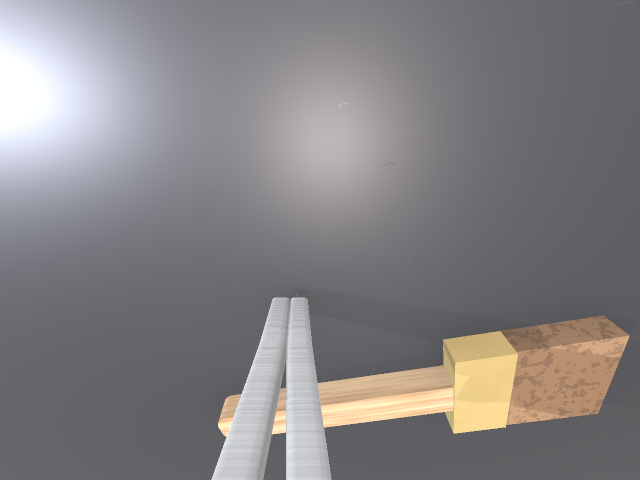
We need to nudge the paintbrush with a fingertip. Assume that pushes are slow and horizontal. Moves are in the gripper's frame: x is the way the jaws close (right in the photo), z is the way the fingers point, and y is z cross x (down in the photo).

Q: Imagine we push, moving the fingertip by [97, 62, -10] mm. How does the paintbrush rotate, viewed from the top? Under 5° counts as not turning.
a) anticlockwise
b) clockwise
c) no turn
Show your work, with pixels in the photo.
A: The push goes from [290, 307] to [483, 402].
In the photo, it goes mostly right.
The center of mass is at [447, 388].
The push's line passes through the center of mass.
Pushing right, through the center of mass, slides it with almost no turn.
Answer: c

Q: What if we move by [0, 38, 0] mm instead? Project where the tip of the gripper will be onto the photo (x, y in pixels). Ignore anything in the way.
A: [294, 358]
